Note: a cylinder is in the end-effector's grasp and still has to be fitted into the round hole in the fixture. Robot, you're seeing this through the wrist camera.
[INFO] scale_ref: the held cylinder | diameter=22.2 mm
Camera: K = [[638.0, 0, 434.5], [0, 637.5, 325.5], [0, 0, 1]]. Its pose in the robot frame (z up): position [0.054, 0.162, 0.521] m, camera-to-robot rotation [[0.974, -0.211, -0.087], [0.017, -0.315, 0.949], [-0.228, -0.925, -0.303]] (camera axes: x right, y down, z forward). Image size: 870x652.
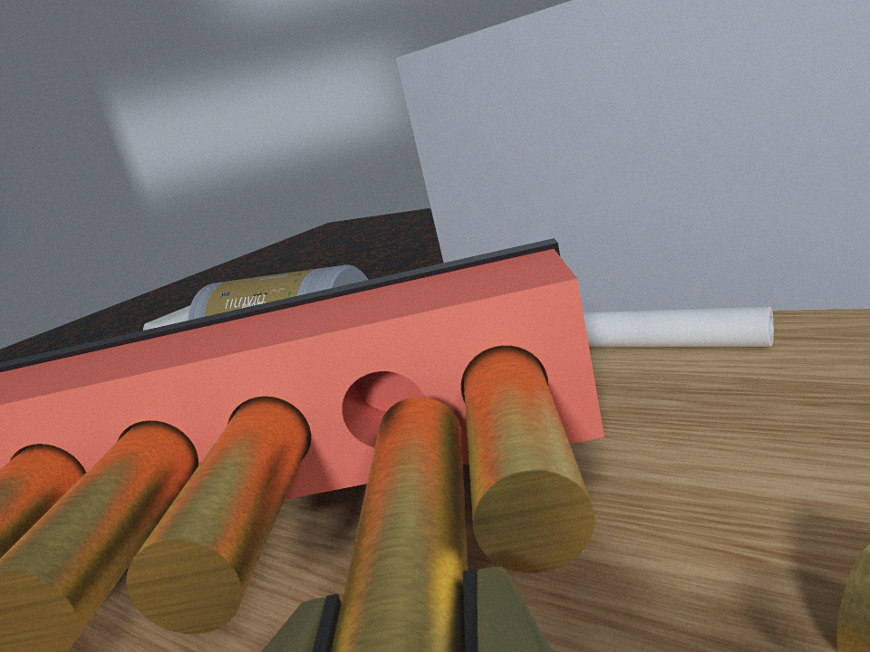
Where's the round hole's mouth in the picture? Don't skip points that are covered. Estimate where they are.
(384, 411)
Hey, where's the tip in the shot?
(419, 434)
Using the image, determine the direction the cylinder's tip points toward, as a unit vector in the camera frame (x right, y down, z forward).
[0.02, -0.32, 0.95]
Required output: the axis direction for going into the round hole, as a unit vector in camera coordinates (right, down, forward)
[0.02, -0.32, 0.95]
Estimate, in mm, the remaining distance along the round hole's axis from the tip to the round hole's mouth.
9.1 mm
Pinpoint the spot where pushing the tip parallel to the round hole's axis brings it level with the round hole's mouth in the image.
(421, 419)
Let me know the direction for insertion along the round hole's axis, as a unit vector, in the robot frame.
[0.00, 1.00, 0.00]
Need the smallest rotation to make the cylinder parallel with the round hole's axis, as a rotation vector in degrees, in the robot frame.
[0, 0, 0]
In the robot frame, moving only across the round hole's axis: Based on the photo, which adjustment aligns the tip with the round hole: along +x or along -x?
-x
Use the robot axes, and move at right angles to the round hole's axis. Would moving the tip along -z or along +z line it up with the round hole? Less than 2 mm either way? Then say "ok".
+z
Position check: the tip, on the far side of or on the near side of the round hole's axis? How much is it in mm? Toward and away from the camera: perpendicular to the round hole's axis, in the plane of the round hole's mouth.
far side, 1.0 mm
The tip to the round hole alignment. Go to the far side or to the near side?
near side
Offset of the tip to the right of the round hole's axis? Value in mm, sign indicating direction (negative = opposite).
10.4
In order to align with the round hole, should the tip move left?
yes
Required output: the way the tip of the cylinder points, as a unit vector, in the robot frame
[0.00, 1.00, 0.00]
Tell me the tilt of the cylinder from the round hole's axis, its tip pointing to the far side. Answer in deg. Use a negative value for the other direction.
0
